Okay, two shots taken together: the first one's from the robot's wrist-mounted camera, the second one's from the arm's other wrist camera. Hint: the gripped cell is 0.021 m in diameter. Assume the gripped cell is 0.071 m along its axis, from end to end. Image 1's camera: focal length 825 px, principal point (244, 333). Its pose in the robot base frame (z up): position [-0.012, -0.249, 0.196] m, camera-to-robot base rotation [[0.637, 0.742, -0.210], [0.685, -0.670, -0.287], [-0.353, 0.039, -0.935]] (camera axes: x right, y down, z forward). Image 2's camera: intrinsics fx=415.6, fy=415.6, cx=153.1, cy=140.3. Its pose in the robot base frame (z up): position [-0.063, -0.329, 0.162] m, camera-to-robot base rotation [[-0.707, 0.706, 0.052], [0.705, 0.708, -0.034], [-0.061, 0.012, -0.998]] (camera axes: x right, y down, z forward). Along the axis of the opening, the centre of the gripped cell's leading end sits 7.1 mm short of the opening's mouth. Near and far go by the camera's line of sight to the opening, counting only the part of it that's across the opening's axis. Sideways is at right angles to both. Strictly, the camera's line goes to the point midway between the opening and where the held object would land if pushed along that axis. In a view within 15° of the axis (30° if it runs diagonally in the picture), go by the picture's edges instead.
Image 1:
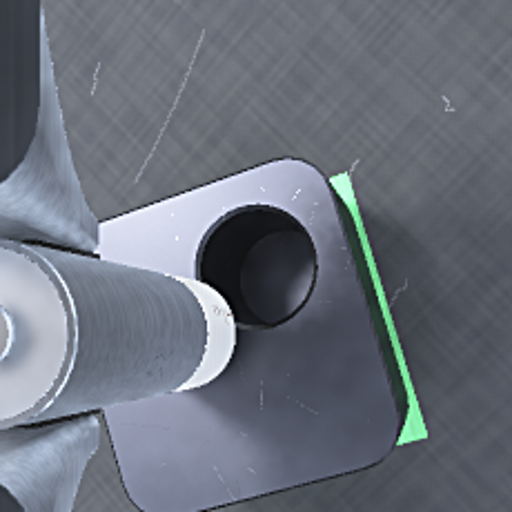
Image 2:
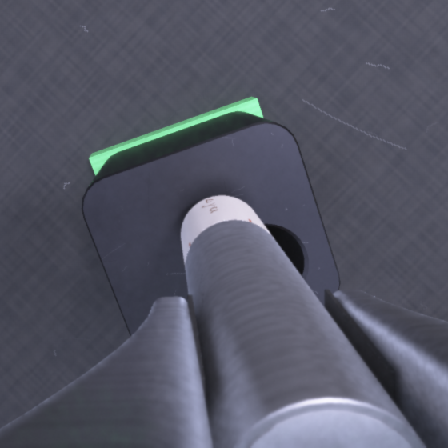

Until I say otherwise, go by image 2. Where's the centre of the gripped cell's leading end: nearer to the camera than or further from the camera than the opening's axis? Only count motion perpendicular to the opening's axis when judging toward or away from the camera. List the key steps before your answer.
Image 2: tip at (220, 234), opening at (264, 265)
Image 1: tip at (182, 333), opening at (255, 267)
Let g be the gap along the axis, d the offset away from image 2's camera, and s the offset to the right in image 2
s ≈ -6.8 mm
In image 2 it looks -11.8 mm out along the axis: 0.47 g + 0.88 d + 0.05 s = -11.8
In image 1 it looks 8.8 mm out along the axis: 0.23 g - 0.7 d + 0.68 s = 8.8
Solving: g = 7.1 mm, d = -16.8 mm
So: Nearer
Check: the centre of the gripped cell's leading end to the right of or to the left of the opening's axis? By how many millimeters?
6.8 mm left
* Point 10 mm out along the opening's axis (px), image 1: (243, 263)
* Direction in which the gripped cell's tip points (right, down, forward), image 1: [0.23, 0.00, 0.97]
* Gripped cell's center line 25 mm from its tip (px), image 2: (238, 278)
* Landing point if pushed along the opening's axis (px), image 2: (217, 224)
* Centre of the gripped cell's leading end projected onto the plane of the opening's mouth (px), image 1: (193, 333)
